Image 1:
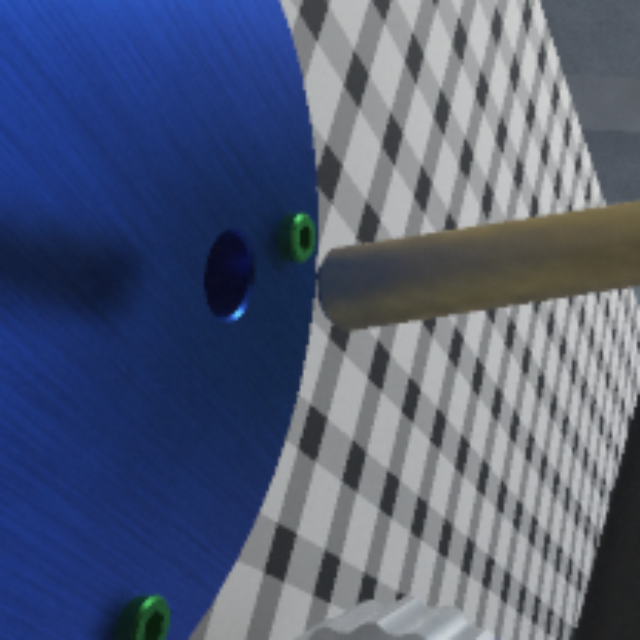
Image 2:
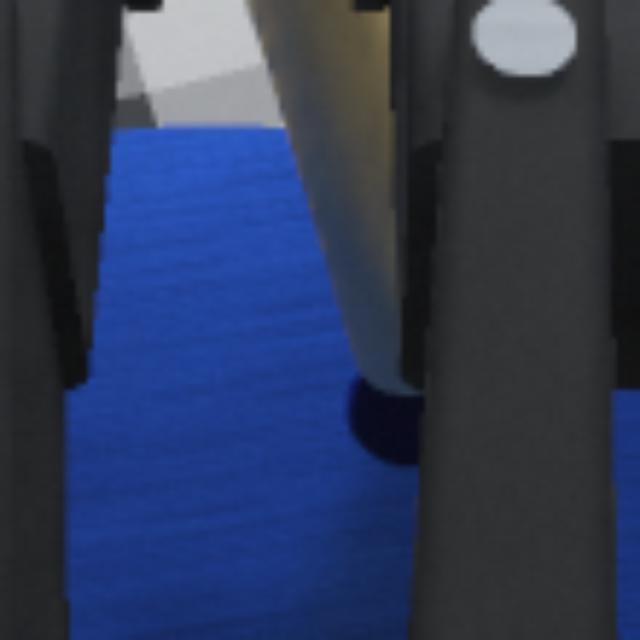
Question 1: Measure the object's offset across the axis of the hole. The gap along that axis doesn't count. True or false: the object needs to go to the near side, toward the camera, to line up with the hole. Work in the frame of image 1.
False
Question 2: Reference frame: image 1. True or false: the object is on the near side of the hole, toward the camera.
True
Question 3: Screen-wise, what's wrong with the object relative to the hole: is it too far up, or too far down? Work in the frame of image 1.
It's too far down on the screen.
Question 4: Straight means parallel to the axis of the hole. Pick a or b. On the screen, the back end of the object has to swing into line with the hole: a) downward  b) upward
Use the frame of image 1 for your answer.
a
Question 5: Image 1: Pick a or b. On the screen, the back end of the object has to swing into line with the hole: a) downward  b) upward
a
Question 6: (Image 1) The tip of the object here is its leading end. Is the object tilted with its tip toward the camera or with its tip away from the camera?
It's tilted 4° with its tip away from the camera.
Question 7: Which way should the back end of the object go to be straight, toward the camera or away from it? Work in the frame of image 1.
Away from the camera, by 4°.
